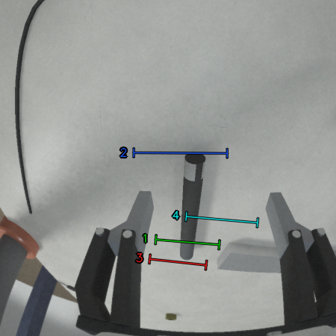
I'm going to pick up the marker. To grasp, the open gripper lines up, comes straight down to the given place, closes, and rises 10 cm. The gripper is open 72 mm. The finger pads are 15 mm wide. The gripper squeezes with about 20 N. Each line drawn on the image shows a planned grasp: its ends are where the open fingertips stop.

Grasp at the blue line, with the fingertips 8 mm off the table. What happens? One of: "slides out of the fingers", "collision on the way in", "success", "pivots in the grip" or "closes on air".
success
